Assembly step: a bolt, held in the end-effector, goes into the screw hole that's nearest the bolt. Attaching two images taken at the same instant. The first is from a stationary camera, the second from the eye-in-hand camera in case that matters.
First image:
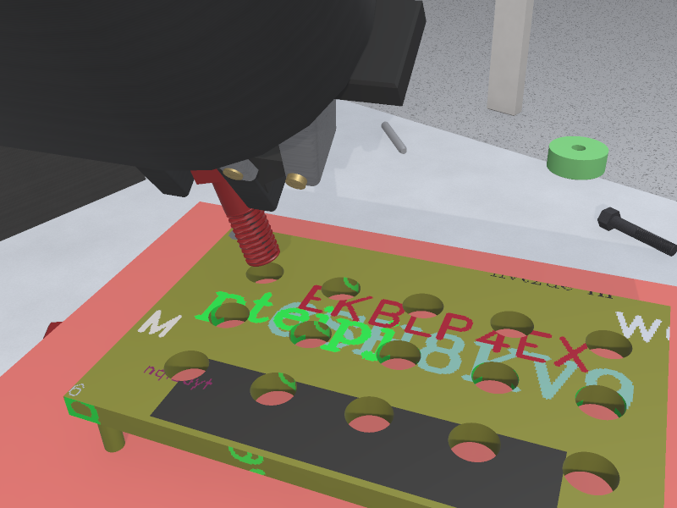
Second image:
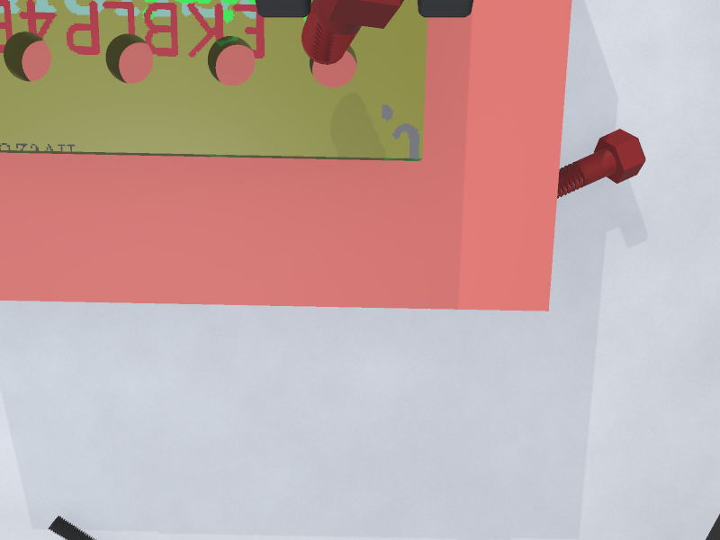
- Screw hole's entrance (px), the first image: (264, 272)
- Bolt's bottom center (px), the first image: (263, 257)
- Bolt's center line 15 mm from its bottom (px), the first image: (244, 210)
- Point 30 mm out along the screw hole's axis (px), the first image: (254, 176)
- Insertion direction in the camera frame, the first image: [0.03, 0.84, 0.54]
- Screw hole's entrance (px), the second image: (333, 63)
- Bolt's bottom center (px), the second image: (323, 41)
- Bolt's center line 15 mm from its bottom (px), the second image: (339, 9)
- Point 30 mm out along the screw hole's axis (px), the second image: (321, 8)
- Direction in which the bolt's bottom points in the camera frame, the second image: [-0.27, -0.08, 0.96]
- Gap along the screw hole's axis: 7.0 mm
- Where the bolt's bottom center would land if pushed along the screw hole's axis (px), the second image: (326, 51)
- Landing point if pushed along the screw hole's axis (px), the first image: (266, 278)

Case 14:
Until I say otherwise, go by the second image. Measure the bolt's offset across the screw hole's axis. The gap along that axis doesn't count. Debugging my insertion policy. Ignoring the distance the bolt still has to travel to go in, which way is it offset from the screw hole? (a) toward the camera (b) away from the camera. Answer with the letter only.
b

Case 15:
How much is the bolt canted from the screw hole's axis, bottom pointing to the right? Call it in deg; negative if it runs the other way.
-15.8

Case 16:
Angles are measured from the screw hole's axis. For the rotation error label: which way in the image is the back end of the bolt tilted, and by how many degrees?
Right, 15.8°

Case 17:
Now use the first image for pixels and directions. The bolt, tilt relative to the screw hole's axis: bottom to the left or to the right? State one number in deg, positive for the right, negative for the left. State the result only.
15.0

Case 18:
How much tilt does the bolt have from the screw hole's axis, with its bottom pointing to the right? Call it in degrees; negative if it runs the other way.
15.0
